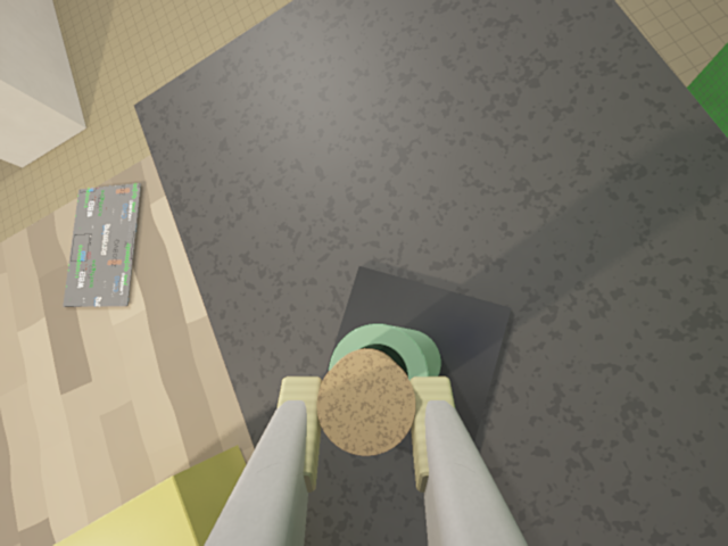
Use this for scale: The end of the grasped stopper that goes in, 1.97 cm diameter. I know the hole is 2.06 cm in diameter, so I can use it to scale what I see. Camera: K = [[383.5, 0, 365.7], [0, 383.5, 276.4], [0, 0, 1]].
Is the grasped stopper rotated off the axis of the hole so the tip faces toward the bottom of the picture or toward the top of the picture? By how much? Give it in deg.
3° up
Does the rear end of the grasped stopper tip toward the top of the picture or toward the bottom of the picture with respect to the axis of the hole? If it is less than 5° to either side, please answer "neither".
neither
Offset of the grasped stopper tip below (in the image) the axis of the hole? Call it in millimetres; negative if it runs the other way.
0
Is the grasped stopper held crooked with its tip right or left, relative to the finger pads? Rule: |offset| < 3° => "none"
none
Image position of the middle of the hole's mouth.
[376, 375]
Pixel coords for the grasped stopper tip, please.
[366, 374]
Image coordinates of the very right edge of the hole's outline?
[408, 376]
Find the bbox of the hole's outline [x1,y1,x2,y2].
[346, 343, 408, 408]
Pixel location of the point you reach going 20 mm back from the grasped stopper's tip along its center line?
[366, 385]
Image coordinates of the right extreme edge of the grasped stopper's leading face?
[391, 374]
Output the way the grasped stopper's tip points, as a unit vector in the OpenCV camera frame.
[0.00, 0.11, 0.99]
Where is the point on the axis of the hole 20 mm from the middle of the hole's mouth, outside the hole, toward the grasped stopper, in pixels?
[361, 382]
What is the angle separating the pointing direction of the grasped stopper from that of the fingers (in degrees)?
47
